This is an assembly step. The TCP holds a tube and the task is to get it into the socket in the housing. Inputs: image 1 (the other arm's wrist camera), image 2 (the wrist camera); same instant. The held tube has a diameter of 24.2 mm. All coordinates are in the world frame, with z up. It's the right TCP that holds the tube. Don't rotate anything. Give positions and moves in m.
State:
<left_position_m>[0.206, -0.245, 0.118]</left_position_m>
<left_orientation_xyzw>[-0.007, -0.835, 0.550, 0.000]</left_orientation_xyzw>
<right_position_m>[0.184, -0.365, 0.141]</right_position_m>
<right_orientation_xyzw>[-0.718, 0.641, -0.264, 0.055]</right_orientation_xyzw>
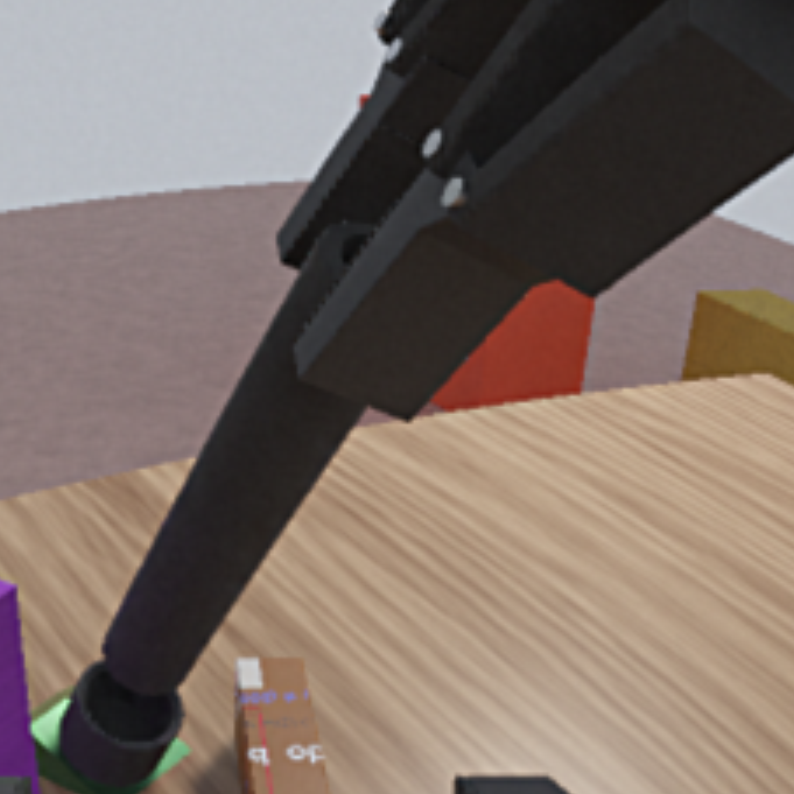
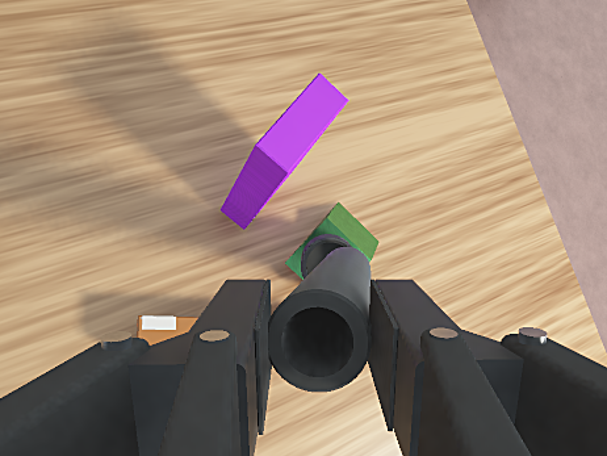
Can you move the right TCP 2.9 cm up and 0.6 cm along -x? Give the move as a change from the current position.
[-0.006, 0.000, 0.029]
